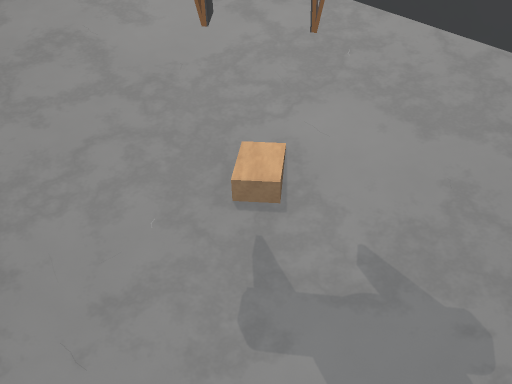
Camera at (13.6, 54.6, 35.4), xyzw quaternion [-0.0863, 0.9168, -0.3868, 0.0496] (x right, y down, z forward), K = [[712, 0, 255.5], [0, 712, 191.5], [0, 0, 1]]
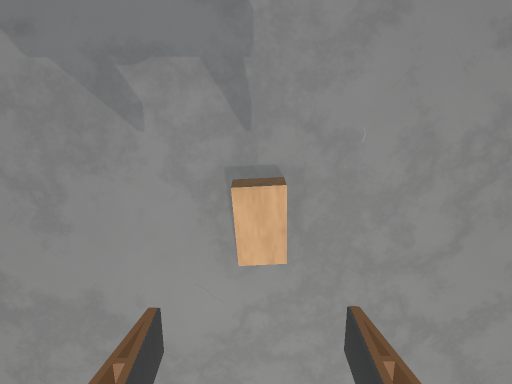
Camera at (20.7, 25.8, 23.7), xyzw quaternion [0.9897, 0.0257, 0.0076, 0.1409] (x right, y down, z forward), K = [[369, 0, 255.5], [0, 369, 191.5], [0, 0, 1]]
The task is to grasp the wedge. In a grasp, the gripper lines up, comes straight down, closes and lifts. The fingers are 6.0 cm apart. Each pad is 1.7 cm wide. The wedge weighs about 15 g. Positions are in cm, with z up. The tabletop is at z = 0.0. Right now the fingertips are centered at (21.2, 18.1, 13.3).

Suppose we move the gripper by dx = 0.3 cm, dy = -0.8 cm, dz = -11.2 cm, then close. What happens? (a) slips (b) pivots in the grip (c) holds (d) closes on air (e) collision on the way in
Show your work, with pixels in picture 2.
Open fingertips: (209, 226) and (304, 225)
Their height above the table: 2.1 cm
Way in: clear.
Between the pads: nothing. They close 0.5 cm short of it.
Answer: d

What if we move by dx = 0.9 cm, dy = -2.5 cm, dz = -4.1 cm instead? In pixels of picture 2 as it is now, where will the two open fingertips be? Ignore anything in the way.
(203, 319) and (335, 318)

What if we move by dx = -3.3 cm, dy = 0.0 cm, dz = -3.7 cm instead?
(106, 270) and (247, 269)

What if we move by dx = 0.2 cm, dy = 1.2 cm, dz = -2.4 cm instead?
(181, 262) and (338, 261)

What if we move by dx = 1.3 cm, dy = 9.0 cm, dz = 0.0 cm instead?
(208, 36) and (437, 36)

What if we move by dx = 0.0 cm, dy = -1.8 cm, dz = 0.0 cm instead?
(163, 376) and (338, 374)
